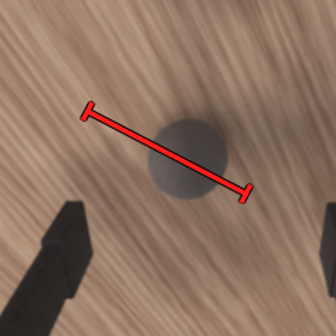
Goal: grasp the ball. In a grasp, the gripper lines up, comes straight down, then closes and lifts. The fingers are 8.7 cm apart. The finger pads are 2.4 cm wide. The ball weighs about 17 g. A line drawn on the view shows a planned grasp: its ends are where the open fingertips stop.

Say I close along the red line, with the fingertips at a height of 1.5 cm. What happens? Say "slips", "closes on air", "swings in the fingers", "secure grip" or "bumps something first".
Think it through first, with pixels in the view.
Open fingertips: (87, 111) and (245, 193)
Way in: clear.
The fingers overlap it by 2.3 cm from their tips.
Width at the pads: 3.7 cm
Once gripped, the pads press on it head-on.
Weight: about 17 g
Center of mass: (188, 158), 0.6 cm horizontally from the middle of where it's gripped
The pads can hold that.
Answer: secure grip
